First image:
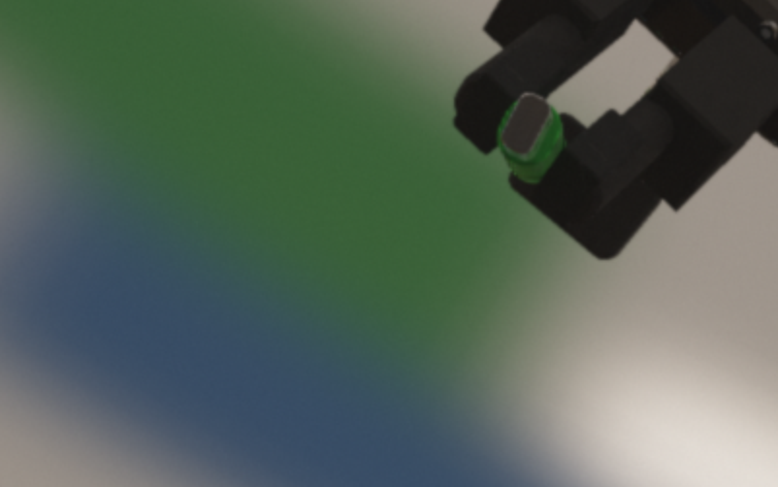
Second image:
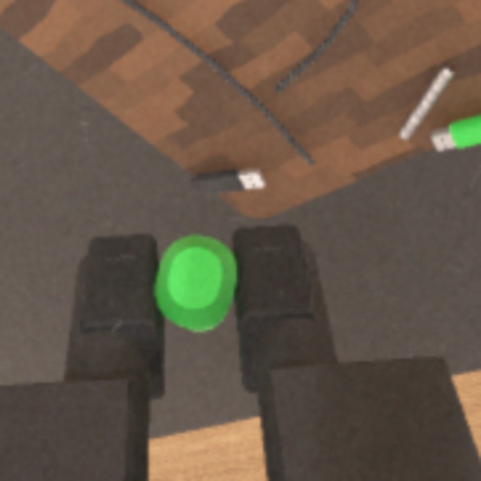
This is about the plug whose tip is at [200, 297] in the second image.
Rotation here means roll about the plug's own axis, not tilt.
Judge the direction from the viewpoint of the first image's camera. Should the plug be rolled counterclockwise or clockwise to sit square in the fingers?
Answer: Clockwise

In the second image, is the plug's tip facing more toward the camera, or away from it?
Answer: Away

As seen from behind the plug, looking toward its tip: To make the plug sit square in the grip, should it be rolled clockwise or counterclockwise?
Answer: Counterclockwise
